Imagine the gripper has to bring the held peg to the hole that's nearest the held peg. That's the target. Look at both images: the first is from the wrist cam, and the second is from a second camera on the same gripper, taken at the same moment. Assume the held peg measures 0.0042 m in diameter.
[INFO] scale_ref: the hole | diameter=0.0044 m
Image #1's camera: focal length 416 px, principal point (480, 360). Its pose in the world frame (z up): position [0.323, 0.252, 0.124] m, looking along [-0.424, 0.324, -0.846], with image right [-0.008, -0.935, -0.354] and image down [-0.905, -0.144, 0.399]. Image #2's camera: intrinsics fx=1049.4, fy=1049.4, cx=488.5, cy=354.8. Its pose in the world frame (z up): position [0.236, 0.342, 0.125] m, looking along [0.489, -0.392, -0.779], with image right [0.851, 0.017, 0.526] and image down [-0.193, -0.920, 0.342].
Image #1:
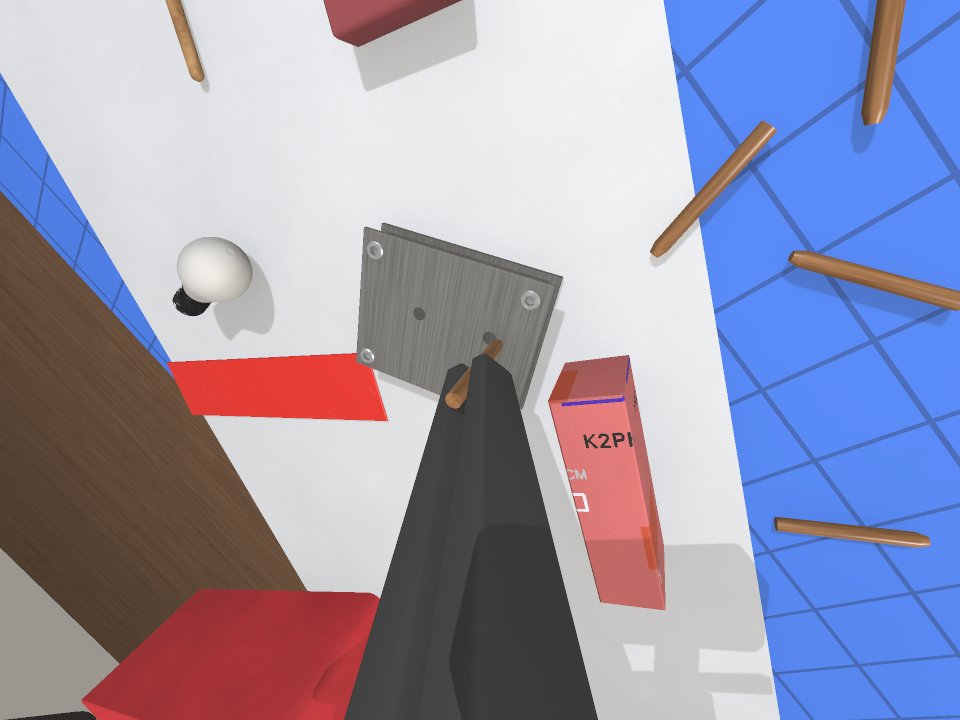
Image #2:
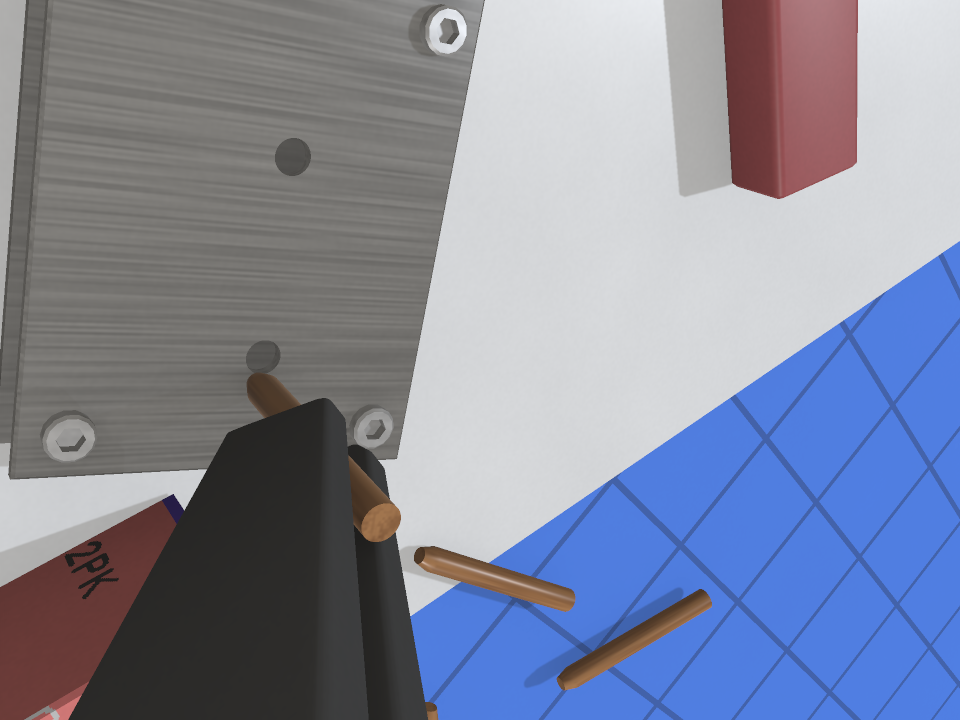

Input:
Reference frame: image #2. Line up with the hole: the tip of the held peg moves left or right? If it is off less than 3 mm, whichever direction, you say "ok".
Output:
ok
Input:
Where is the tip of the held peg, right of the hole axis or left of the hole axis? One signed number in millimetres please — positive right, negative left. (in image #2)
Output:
-1.1
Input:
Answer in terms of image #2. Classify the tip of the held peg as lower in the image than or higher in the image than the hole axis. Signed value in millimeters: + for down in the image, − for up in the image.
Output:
3.0
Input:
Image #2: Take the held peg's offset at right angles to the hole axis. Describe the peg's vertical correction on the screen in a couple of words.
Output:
Move it up
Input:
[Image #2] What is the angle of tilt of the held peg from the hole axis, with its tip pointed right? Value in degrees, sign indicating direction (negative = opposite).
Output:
1
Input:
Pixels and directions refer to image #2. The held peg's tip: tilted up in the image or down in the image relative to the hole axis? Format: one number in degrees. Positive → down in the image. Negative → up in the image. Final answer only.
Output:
-1
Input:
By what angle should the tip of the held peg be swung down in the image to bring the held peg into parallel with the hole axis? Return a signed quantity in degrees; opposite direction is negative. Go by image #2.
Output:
1
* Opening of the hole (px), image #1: (489, 338)
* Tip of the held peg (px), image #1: (498, 343)
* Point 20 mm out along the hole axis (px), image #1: (464, 365)
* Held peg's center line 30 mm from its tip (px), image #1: (461, 390)
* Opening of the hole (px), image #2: (263, 357)
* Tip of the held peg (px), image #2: (257, 382)
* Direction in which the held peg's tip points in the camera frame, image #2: [-0.51, -0.36, 0.78]
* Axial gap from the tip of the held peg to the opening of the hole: 0.2 mm
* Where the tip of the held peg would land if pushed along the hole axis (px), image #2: (256, 382)
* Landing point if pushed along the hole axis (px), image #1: (498, 343)
